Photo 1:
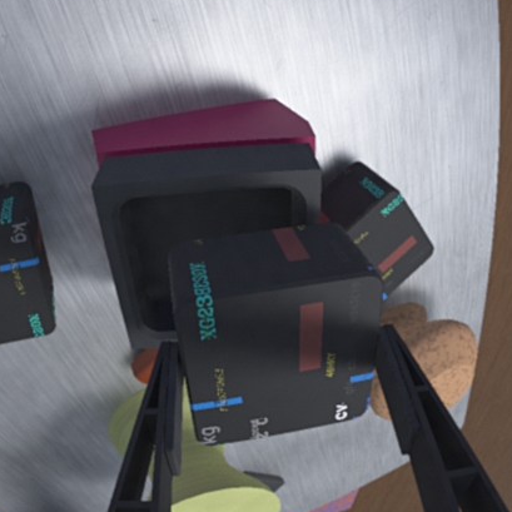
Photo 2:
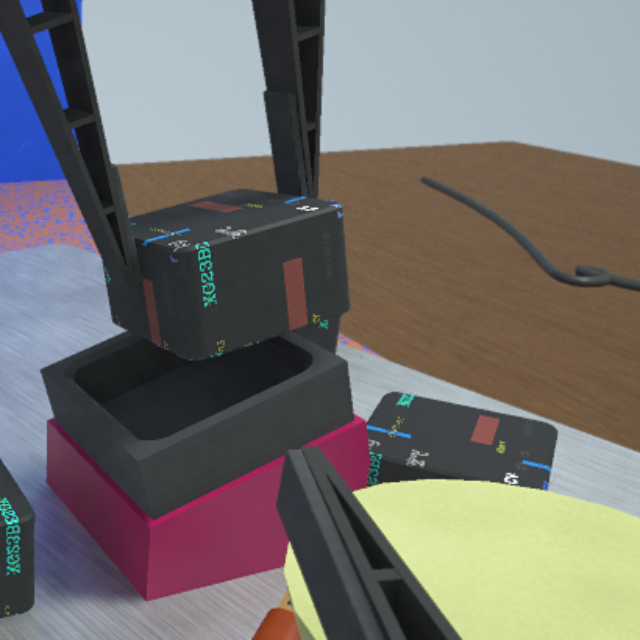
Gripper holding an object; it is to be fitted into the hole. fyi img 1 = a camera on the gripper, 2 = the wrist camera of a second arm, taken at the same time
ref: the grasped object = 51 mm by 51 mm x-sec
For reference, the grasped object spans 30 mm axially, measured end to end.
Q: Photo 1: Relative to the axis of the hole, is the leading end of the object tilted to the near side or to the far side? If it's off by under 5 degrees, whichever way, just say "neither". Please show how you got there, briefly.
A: Leading end at (261, 306)
20 mm back along its center line: (276, 346)
If it were straight, that would be at (267, 354)
The difference has a component of 5.9 px to the near side
At about 2.55 px/mm, that's 5.9 / 2.55 = 2.3 mm
Its tail end leans asin(2.3 / 20) = 7° that way, so its leading end points to the far side
=> Far side

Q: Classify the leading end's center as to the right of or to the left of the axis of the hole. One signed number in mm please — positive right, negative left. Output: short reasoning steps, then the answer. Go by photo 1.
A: Leading end at (261, 306), hole at (214, 270)
Gap along the axis ≈ 12.2 mm
Pushed straight in, it lands at (258, 281)
Its miss has a component of 43.4 px right
Scale that way ≈ 3.15 px/mm
Offset = 43.4 / 3.15 = 13.8 mm
=> 13.8

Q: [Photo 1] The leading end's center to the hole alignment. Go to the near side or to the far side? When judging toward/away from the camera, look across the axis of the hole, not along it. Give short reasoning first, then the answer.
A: Photo 1: leading end at (261, 306), hole at (214, 270)
Photo 2: leading end at (225, 317), hole at (181, 365)
Let g be the gap along the axis, d the offset away from photo 1's camera, and s the offset to the right in photo 1
s ≈ 13.8 mm
In photo 1 it looks 11.1 mm out along the axis: 0.6 g + 0.8 d - 0.06 s = 11.1
In photo 2 it looks 10.9 mm out along the axis: 0.87 g - 0.45 d + 0.21 s = 10.9
Solving: g = 12.2 mm, d = 5.8 mm
=> Near side
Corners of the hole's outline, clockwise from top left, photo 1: (114, 202), (300, 188), (297, 326), (144, 336)
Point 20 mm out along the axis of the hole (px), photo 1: (214, 312)
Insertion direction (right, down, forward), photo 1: [-0.05, -0.61, 0.79]
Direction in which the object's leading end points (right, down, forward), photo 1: [-0.17, -0.50, 0.85]
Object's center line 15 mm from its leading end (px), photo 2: (218, 267)
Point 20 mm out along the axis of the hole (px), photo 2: (168, 305)
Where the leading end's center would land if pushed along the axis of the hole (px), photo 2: (231, 353)

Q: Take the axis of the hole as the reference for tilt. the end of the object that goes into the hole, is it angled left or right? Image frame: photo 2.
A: left

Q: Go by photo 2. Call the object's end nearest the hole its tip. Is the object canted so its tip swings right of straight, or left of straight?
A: Left
